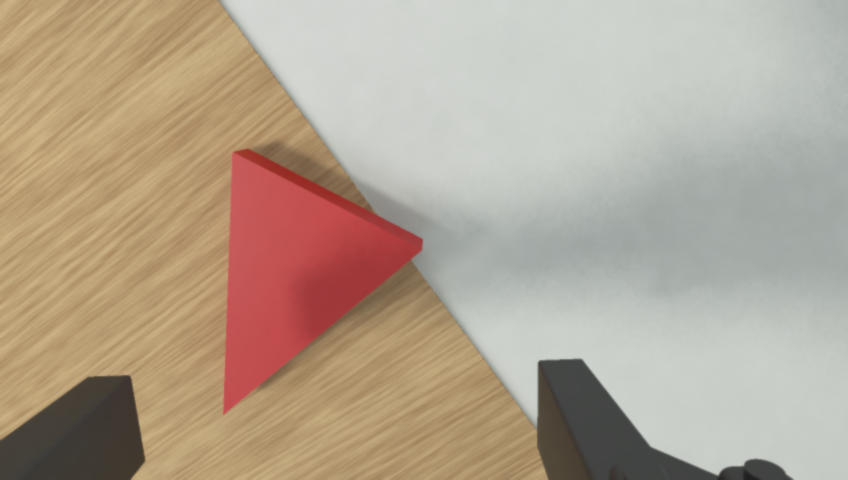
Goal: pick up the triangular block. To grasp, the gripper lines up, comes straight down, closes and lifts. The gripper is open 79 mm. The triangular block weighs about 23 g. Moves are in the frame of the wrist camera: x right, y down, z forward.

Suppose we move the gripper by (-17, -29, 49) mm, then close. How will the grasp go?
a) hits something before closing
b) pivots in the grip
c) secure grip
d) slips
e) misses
c

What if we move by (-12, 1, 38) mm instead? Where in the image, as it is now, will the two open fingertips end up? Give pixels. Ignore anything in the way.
(164, 379) and (462, 368)

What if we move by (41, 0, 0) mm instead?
(347, 419) and (747, 405)

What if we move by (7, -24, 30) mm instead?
(228, 287) and (541, 275)

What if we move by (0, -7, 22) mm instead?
(184, 360) and (518, 347)

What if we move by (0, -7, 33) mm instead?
(203, 351) and (511, 339)
